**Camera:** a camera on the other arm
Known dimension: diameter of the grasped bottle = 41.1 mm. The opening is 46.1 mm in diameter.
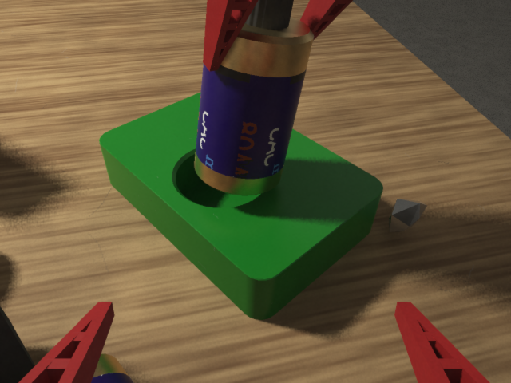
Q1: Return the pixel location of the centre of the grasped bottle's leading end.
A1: (237, 172)
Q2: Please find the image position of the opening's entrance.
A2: (222, 172)
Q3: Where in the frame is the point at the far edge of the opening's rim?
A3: (222, 145)
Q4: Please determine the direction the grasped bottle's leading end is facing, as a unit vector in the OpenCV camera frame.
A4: [-0.16, 0.80, 0.58]
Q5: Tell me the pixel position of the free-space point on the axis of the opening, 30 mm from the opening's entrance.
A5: (220, 121)
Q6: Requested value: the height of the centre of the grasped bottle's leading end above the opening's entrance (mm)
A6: 6.6 mm
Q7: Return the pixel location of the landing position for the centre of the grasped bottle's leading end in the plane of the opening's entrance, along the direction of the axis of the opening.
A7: (237, 182)
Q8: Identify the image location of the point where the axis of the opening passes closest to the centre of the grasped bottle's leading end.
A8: (221, 162)
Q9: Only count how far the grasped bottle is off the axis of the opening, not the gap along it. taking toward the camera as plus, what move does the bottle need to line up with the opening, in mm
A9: -7.4 mm
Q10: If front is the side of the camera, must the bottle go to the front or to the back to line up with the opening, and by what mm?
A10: To the back, 7.4 mm.
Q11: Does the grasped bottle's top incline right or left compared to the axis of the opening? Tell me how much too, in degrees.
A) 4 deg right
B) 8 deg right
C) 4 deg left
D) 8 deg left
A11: B
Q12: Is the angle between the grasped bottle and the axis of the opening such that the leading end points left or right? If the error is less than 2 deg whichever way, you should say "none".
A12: Left
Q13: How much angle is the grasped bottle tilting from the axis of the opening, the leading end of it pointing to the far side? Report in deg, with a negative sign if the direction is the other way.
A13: -6
